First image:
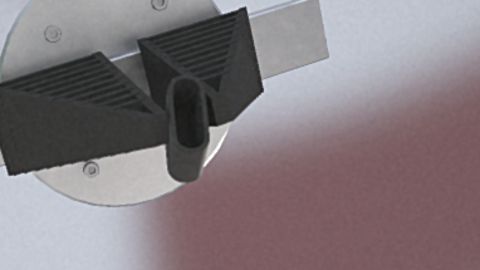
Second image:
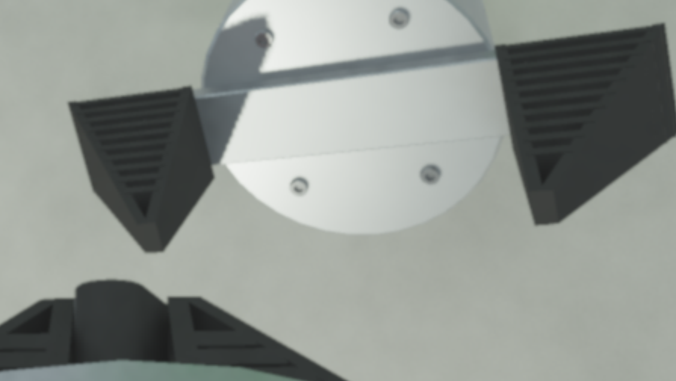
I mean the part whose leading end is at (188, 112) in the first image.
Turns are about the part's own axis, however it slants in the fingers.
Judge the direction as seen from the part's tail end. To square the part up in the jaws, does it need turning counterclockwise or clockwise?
clockwise

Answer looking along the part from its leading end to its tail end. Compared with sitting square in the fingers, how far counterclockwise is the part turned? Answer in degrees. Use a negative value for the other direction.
-19

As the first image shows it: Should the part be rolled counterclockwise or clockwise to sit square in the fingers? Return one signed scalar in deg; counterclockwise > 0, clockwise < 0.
19
